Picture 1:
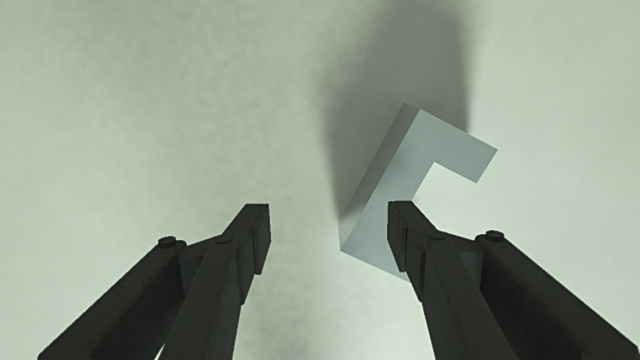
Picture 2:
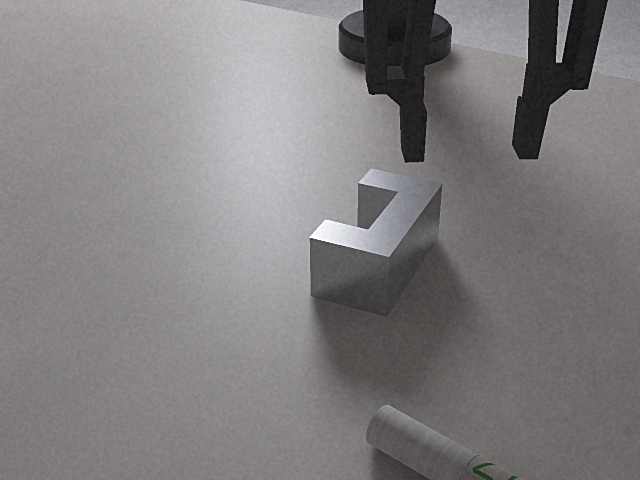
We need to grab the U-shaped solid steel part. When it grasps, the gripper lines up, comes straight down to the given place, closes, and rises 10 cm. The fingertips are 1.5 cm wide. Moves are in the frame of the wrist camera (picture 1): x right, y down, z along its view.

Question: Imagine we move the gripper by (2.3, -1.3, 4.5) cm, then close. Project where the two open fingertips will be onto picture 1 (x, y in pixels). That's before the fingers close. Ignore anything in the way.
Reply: (330, 186) and (418, 184)

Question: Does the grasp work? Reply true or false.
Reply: true

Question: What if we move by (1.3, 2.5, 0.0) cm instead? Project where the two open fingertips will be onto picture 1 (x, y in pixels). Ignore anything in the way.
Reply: (306, 290) and (423, 288)

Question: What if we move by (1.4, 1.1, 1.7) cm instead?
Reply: (309, 245) and (413, 243)

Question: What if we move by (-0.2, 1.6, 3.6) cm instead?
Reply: (277, 247) and (369, 245)

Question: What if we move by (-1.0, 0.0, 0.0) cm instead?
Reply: (242, 222) and (359, 220)

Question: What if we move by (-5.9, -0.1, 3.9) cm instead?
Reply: (156, 211) and (247, 210)

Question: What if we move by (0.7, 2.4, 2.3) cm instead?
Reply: (292, 272) and (392, 271)

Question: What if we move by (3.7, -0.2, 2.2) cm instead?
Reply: (364, 212) and (465, 210)

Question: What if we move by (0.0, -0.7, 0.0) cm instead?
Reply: (270, 204) and (387, 201)
